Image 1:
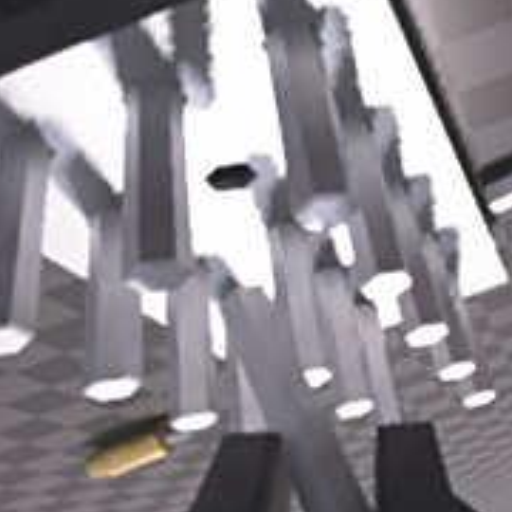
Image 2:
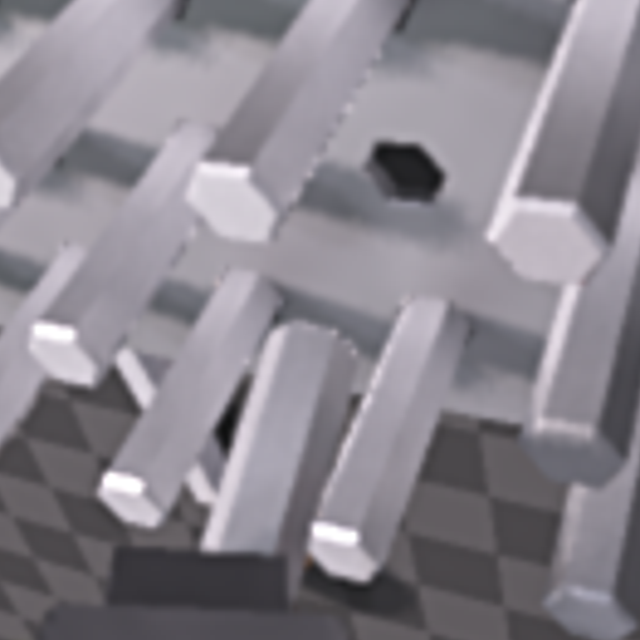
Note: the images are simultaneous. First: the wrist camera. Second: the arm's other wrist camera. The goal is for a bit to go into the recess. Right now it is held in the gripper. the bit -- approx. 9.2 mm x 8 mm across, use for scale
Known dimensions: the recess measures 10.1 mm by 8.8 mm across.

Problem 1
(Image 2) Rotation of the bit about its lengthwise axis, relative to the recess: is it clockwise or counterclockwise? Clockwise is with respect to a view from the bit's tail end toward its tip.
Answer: clockwise

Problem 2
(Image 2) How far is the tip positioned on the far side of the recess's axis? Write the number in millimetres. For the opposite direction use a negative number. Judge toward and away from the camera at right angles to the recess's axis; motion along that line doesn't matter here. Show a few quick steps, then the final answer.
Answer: Image 2: tip at (316, 339), recess at (404, 174)
Image 1: tip at (242, 299), recess at (230, 178)
Let g be the gap along the axis, d the offset away from image 2's camera, and s the offset to the right in image 2
s ≈ -0.8 mm
In image 2 it looks 17.9 mm out along the axis: 0.72 g + 0.7 d = 17.9
In image 1 it looks -0.2 mm across the axis (right is positive): 1.0 d + 0.07 s = -0.2
Solving: g = 25.0 mm, d = -0.1 mm
Final answer: -0.1

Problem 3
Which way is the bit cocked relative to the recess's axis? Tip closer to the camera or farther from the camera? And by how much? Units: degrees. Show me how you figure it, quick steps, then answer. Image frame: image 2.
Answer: If it were straight, the bit would be seen about 55° from end-on
It's seen about 69° from end-on
Its tail end leans 69 - 55 = 14° farther from the camera, so its tip points closer to the camera
Final answer: 14° closer

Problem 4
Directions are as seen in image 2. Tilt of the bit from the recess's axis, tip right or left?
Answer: left

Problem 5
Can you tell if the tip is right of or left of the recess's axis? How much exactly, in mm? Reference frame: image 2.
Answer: 0.8 mm left
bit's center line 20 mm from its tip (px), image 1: (288, 400)
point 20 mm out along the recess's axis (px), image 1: (240, 270)
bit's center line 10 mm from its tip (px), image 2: (286, 440)
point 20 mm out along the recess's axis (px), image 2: (341, 305)
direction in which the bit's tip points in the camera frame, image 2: [0.26, -0.80, 0.54]
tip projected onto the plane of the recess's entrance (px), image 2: (399, 171)
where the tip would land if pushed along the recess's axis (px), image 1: (229, 180)

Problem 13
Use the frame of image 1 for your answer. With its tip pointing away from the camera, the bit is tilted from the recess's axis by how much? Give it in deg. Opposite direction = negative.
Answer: 8
